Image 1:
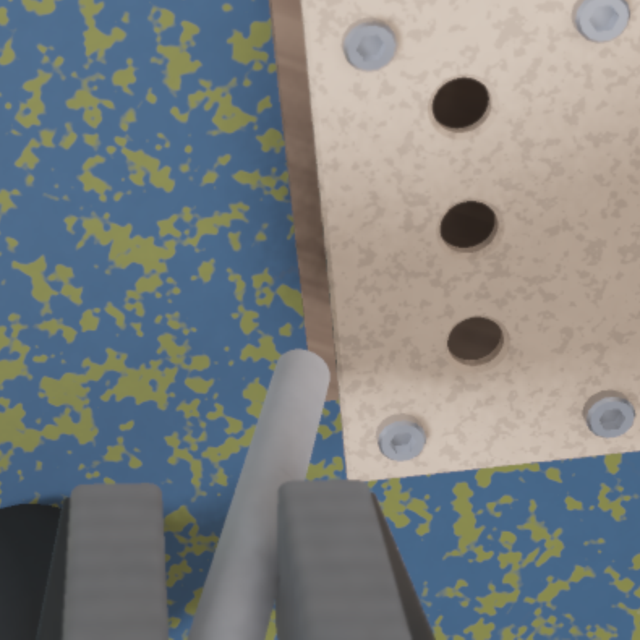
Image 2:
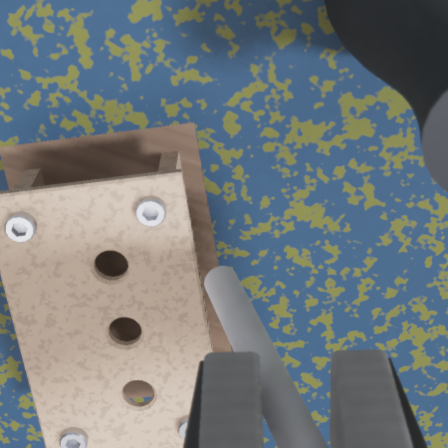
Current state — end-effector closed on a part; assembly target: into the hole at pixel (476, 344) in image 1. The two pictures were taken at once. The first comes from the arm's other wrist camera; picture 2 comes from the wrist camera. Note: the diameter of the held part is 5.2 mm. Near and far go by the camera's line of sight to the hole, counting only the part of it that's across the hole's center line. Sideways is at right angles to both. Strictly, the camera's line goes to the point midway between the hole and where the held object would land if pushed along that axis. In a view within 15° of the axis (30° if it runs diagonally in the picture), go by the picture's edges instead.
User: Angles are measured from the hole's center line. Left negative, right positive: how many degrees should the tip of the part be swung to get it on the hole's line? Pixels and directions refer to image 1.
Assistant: -16°

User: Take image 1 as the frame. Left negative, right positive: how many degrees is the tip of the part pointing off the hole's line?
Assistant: 16°

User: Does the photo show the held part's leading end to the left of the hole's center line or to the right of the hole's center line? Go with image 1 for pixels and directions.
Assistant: left

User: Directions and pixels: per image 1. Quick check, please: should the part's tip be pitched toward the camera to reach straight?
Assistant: Yes
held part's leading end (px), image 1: (303, 371)
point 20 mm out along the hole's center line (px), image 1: (540, 478)
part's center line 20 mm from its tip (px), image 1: (264, 508)
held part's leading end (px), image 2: (219, 279)
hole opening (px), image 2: (110, 267)
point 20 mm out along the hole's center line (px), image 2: (88, 349)
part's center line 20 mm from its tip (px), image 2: (261, 363)
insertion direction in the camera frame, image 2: [0.00, -0.31, 0.95]
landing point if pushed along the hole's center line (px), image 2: (220, 265)
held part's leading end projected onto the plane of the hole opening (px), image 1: (297, 347)

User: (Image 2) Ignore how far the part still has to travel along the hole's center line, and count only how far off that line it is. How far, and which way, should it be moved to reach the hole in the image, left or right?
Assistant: 17.2 mm left

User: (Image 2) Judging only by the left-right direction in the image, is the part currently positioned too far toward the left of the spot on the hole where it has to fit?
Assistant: No
